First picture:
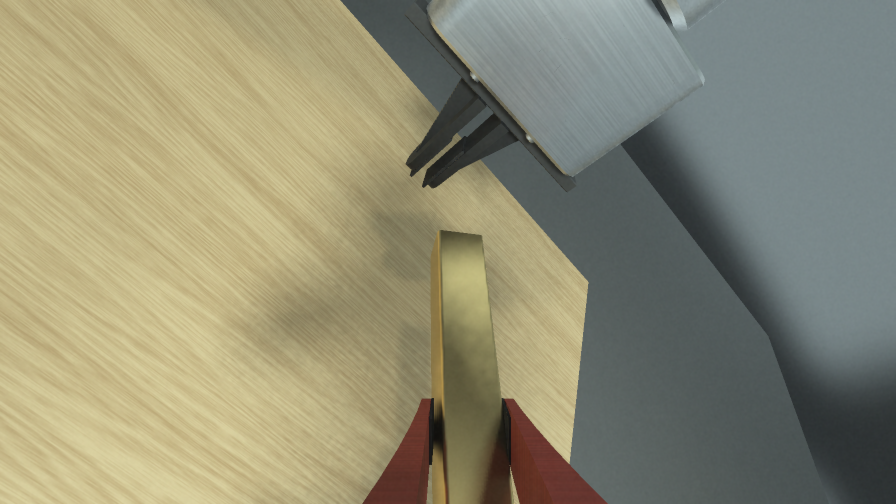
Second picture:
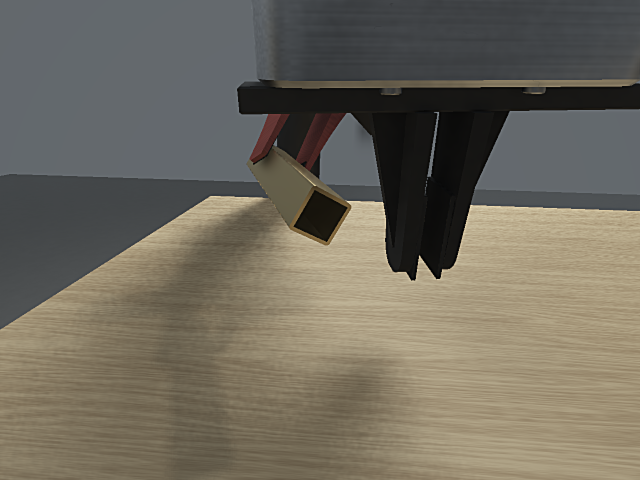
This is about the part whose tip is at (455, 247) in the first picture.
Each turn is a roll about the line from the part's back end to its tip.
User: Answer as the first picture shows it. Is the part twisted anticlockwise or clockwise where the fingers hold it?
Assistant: clockwise
